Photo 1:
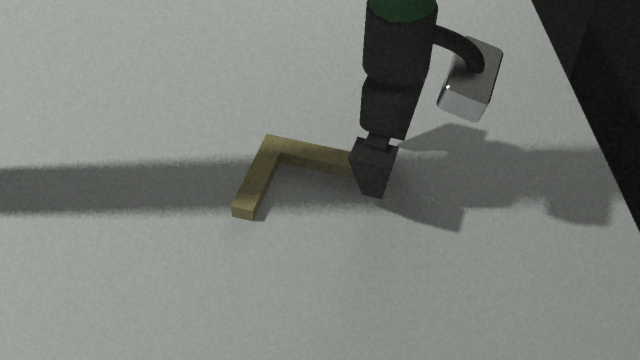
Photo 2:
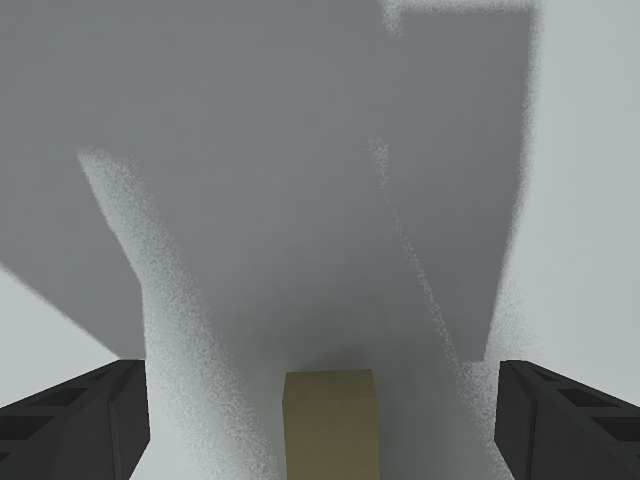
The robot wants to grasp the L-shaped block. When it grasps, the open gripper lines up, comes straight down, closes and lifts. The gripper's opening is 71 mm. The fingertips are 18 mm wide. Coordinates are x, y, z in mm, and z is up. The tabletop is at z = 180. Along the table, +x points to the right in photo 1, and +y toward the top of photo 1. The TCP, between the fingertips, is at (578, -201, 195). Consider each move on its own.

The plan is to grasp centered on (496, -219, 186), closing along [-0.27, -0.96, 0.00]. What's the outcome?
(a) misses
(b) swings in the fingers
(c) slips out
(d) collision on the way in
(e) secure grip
d

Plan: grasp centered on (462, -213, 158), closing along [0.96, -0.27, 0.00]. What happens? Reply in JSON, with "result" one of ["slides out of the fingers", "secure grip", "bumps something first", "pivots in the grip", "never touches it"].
{"result": "bumps something first"}

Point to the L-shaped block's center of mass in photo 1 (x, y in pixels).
(296, 168)

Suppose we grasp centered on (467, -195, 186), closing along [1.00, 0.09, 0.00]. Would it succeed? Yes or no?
No

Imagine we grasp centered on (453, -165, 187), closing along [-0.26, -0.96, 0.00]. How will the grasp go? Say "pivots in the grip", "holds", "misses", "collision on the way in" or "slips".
misses

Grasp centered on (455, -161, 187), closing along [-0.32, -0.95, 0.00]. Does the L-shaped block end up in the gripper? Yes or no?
No
